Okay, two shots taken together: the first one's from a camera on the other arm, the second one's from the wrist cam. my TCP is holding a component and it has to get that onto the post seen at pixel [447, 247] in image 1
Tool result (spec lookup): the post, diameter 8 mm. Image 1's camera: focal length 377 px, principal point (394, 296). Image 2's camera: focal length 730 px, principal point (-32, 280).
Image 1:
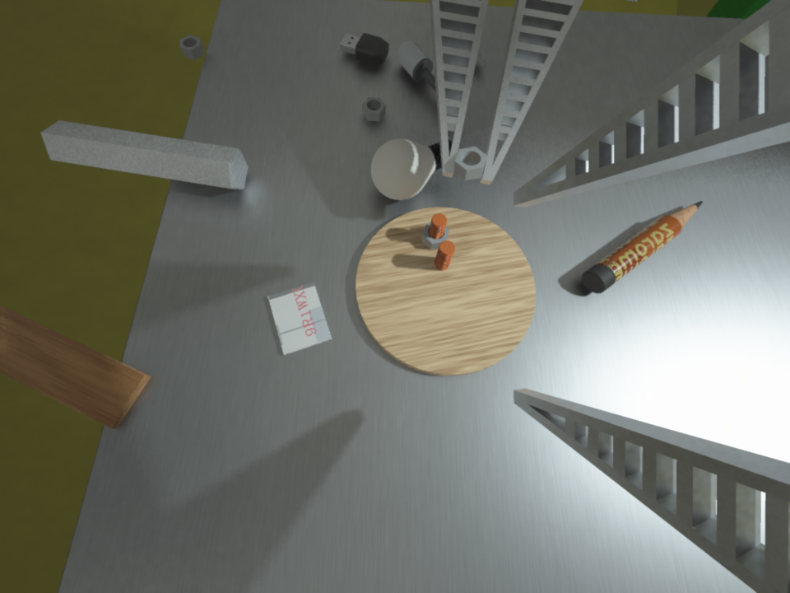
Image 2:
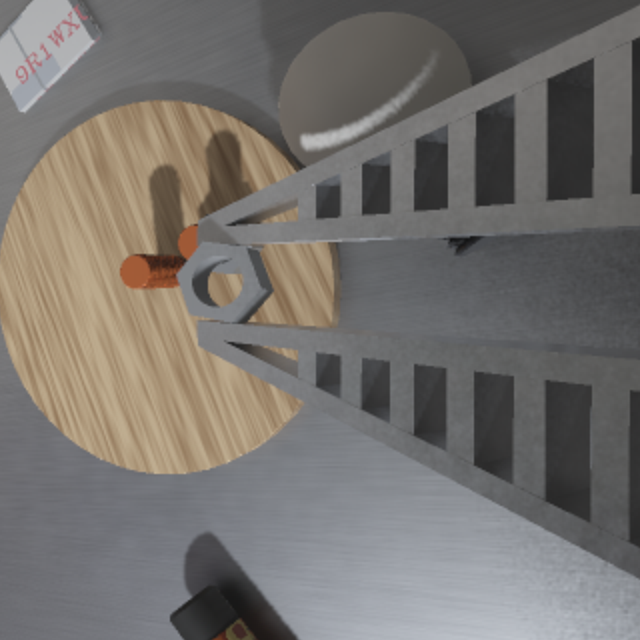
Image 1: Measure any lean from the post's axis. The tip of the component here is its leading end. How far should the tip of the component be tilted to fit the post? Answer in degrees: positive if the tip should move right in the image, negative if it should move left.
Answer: -6°
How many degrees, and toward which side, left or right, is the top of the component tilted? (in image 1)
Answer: 6 degrees, left
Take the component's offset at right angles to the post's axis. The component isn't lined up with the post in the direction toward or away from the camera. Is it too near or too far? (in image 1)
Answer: Too far
